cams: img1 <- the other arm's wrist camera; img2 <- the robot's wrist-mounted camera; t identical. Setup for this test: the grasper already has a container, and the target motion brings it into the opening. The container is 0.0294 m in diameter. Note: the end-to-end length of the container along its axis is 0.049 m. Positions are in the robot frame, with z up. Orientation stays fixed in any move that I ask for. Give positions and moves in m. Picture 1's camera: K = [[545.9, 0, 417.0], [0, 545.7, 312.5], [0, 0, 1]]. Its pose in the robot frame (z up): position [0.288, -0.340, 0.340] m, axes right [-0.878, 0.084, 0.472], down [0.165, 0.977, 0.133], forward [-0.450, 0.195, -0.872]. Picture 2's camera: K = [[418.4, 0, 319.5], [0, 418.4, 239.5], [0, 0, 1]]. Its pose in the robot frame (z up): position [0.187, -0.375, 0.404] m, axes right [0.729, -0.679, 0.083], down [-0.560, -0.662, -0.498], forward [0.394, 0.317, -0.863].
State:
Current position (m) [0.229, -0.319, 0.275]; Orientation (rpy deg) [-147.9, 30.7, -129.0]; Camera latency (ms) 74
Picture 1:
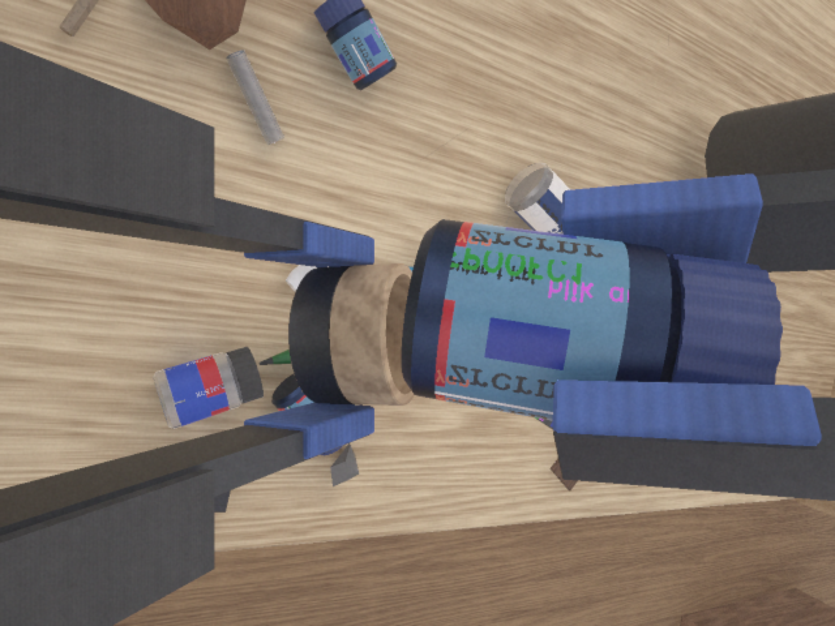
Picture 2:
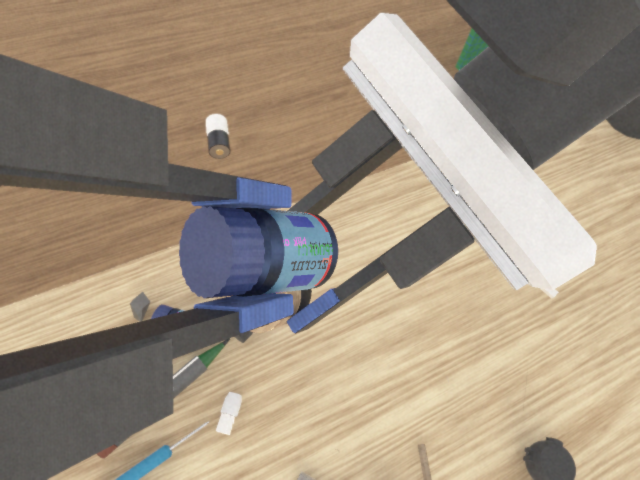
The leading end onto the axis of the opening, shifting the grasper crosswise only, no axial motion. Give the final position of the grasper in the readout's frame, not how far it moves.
[0.198, -0.303, 0.243]
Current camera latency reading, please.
74 ms
